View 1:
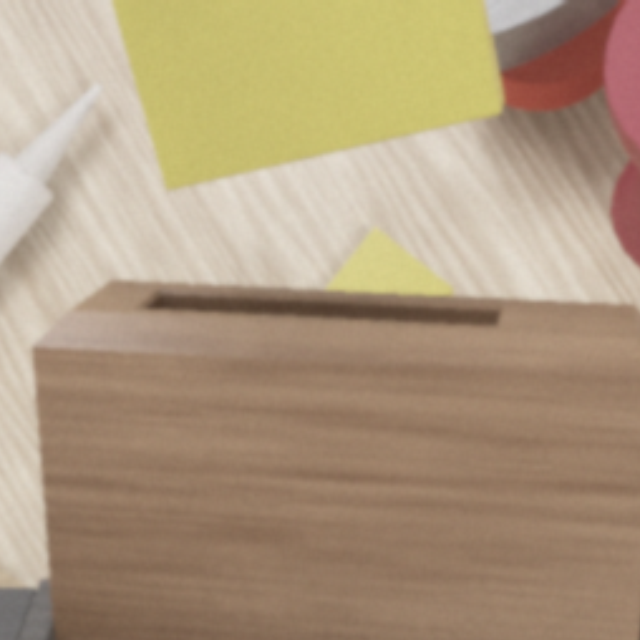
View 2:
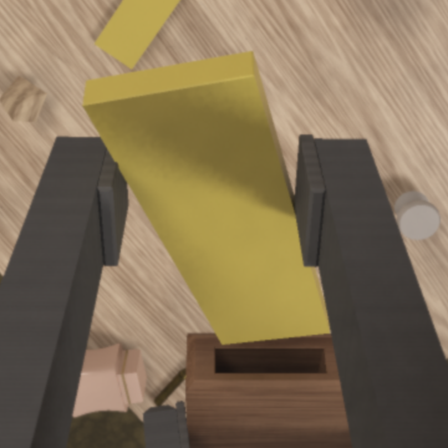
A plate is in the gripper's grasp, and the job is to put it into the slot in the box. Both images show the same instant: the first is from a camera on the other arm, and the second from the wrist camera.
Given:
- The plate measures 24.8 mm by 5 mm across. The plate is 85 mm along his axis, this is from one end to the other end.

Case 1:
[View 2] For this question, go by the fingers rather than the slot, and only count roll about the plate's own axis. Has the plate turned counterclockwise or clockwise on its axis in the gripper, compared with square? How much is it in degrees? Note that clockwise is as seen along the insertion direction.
0°

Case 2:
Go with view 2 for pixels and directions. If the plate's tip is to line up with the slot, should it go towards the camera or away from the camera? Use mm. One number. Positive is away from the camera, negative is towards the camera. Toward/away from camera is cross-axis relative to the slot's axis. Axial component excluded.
-2.4

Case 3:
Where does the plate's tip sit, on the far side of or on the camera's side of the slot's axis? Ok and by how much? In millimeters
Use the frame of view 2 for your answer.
2.4 mm to the far side

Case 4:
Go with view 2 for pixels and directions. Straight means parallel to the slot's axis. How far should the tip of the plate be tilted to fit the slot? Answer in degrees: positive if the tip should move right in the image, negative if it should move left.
-14°

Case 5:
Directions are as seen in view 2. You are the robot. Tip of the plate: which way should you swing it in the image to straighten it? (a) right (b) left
b

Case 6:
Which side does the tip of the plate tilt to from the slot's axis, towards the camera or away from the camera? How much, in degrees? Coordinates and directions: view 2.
6° away
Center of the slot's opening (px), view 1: (322, 307)
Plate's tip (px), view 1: (334, 148)
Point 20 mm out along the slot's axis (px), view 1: (324, 16)
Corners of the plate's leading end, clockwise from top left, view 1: (166, 192), (182, 178), (504, 103), (501, 114)
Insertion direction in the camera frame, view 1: [-0.02, 0.90, 0.43]
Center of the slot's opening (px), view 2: (270, 360)
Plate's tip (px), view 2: (274, 329)
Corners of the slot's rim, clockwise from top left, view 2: (215, 347), (324, 348), (326, 373), (215, 372)
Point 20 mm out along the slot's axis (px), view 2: (276, 319)
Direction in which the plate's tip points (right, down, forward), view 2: [0.23, 0.60, 0.77]
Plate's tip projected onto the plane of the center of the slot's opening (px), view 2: (271, 350)
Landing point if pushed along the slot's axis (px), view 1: (332, 300)

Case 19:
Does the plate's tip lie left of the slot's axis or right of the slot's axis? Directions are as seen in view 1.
Right
